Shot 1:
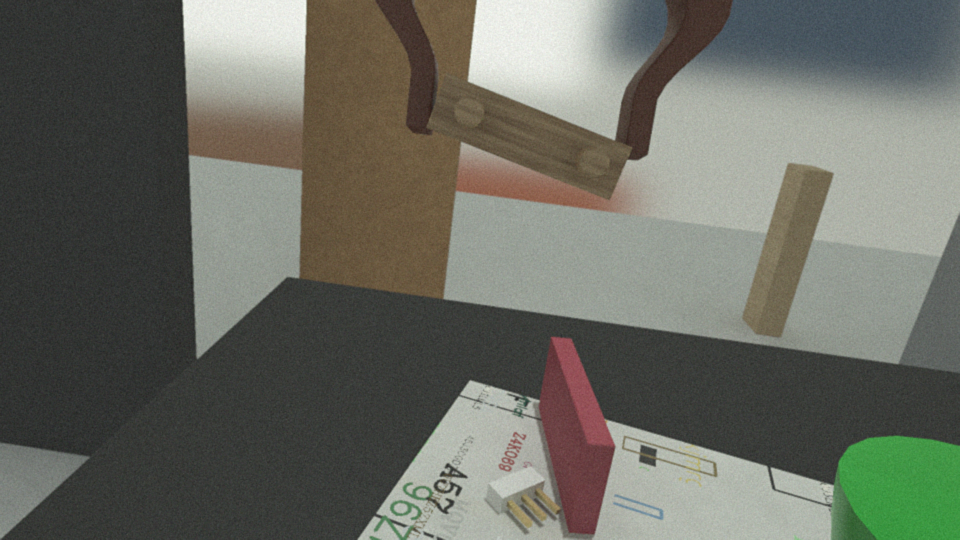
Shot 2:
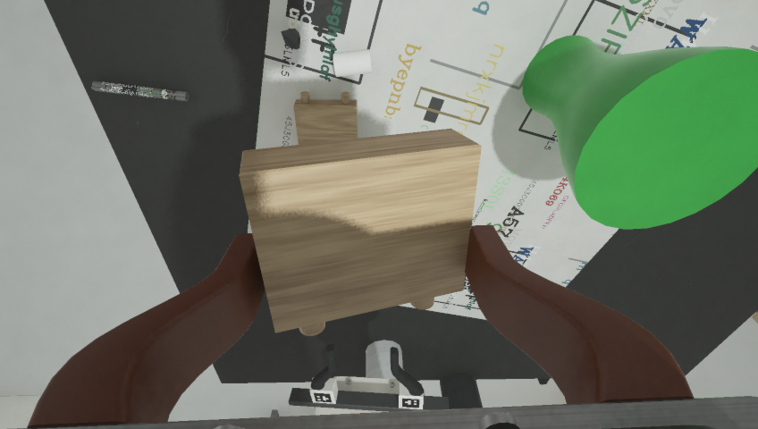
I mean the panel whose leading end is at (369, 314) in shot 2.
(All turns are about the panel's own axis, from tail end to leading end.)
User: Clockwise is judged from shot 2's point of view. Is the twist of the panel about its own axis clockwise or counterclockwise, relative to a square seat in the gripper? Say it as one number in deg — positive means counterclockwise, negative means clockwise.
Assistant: +14

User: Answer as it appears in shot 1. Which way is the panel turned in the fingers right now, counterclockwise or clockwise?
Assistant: clockwise
